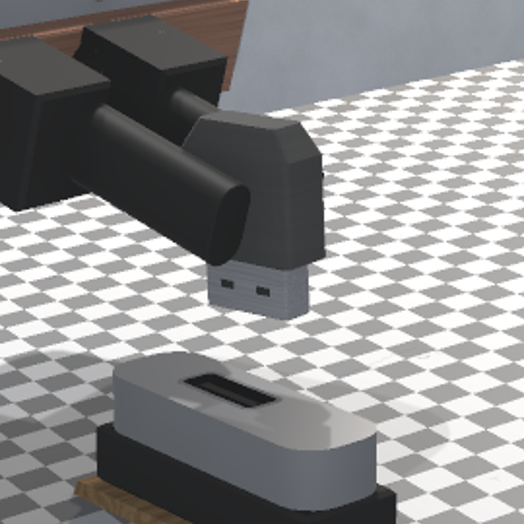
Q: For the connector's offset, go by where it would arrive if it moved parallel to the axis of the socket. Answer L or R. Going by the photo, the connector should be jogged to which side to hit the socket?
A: L
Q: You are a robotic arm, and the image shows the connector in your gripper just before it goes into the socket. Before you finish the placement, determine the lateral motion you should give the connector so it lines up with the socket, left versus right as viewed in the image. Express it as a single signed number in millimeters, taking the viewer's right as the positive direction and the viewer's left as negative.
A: -6.0 mm
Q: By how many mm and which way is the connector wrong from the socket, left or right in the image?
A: 6.0 mm right
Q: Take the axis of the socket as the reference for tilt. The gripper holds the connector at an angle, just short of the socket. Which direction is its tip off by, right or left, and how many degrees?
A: Right, 2.2 degrees
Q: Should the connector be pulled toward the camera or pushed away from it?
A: pushed
